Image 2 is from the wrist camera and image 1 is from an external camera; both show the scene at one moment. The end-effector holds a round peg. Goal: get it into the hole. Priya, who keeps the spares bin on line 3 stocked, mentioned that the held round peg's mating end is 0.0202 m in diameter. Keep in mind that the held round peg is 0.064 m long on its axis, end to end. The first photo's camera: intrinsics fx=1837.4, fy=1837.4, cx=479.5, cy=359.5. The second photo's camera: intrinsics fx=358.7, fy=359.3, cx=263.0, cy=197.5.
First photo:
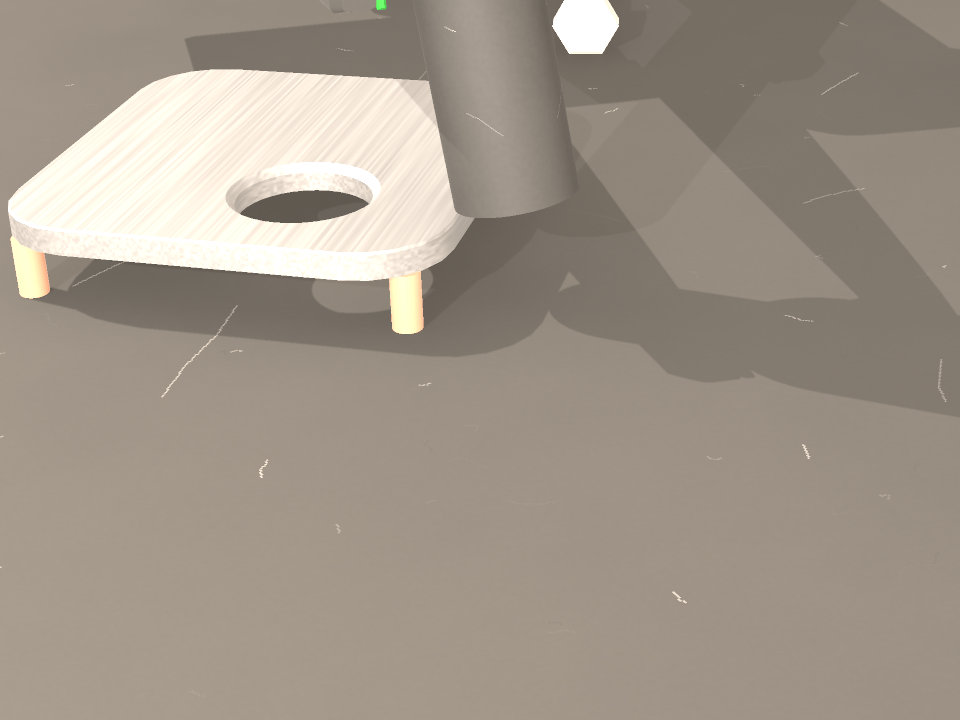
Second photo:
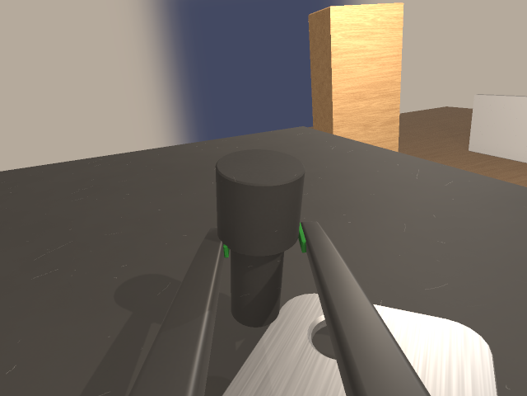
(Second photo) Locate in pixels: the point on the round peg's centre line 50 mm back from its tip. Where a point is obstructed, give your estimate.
[259, 202]
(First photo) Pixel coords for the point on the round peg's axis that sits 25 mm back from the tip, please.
[487, 43]
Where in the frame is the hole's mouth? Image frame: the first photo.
[303, 191]
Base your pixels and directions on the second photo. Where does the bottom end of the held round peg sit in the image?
[255, 308]
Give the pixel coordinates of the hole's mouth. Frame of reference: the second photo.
[341, 334]
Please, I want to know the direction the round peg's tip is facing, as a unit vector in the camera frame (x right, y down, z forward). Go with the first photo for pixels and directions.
[0.19, 0.92, 0.36]
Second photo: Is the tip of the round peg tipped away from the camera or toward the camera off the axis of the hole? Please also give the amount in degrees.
Away, 8°
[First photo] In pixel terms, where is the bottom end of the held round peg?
[516, 196]
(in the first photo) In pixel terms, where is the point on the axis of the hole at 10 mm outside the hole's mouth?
[298, 134]
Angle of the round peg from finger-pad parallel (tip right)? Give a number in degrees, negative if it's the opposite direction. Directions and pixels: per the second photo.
-5
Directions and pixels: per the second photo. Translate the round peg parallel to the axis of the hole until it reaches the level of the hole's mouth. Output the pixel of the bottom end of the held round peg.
[255, 312]
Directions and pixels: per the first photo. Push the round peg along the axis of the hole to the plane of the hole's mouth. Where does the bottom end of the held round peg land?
[517, 208]
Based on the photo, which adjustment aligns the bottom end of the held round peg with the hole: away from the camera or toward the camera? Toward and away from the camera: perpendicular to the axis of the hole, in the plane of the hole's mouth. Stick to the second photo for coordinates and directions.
Toward
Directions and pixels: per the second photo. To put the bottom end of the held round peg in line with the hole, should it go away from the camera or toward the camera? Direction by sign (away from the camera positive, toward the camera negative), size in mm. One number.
-15.3
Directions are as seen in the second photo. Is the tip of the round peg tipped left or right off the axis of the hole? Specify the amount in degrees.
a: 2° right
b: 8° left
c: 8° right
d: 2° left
b
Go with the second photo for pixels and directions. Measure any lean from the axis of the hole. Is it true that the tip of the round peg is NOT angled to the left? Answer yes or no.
no
